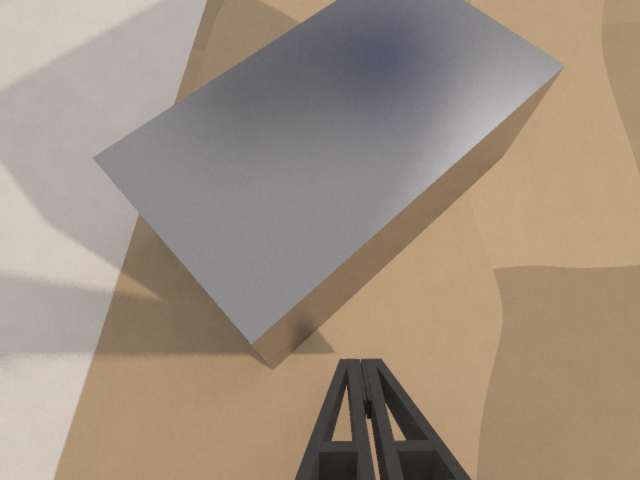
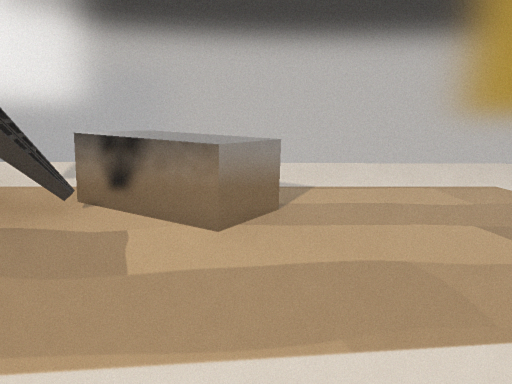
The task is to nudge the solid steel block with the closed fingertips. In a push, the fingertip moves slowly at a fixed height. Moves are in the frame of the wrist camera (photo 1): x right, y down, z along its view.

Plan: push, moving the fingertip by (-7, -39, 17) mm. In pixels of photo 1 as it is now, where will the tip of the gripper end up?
(328, 210)

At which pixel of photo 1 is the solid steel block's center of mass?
(338, 157)

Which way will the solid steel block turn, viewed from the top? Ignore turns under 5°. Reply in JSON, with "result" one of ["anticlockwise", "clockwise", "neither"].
{"result": "clockwise"}
